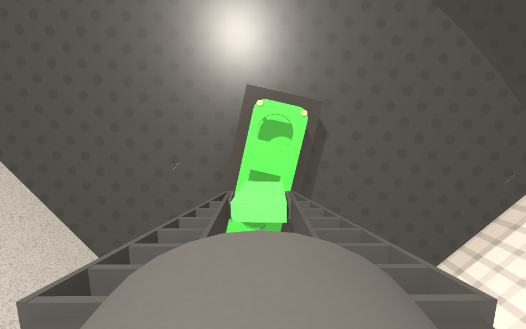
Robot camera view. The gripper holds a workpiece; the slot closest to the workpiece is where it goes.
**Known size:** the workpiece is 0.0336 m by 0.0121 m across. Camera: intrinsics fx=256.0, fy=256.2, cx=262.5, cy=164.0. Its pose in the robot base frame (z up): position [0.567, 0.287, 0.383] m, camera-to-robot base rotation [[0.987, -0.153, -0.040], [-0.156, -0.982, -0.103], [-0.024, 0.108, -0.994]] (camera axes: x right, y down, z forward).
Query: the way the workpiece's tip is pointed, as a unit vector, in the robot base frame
[0.01, -0.01, -1.00]
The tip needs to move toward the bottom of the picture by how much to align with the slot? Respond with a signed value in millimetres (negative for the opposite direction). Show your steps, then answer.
Tip at [263, 188], slot at [264, 178]
Gap along the axis ≈ 55.1 mm
Pushed straight in, it lands at [264, 178]
Its miss has a component of 0.1 px toward the top of the picture
Scale that way ≈ 0.89 px/mm
Offset = 0.1 / 0.89 = 0.1 mm
Answer: 0.1
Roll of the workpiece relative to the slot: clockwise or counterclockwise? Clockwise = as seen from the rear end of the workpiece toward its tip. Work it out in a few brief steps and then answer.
Across its tip, its midline runs from [244, 188] to [282, 188]
Matched to the slot, that would run from [245, 183] to [281, 192]
So it's rolled about 13° counterclockwise
Answer: counterclockwise
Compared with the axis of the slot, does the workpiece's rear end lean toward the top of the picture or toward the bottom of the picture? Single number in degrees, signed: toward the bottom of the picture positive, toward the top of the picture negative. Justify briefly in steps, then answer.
Tip at [263, 188]
50 mm back along its center line: [260, 201]
If it were straight, that would be at [261, 202]
The difference has a component of 0.8 px toward the top of the picture
At about 1.39 px/mm, that's 0.8 / 1.39 = 0.6 mm
Its rear end leans asin(0.6 / 50) = 1° that way, so its tip points toward the bottom of the picture
Answer: -1
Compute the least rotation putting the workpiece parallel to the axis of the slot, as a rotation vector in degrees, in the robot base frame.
[1, 1, 0]
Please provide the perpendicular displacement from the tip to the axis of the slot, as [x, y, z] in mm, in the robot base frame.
[0.0, -0.1, 0.0]
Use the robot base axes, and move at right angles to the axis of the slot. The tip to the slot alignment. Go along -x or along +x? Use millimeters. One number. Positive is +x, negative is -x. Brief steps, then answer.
Move right ≈ 0.0 mm, along [0.99, -0.16, 0.00]
Move toward the bottom of the picture ≈ 0.1 mm, along [-0.16, -0.99, 0.00]
x: 0.0 × 0.99 + 0.1 × -0.16 = 0.0 mm
Answer: 0.0
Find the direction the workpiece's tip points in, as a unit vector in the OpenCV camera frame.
[0.04, -0.10, 0.99]
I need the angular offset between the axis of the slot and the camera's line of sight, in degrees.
9°
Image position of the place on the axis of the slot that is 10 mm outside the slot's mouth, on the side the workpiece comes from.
[264, 179]
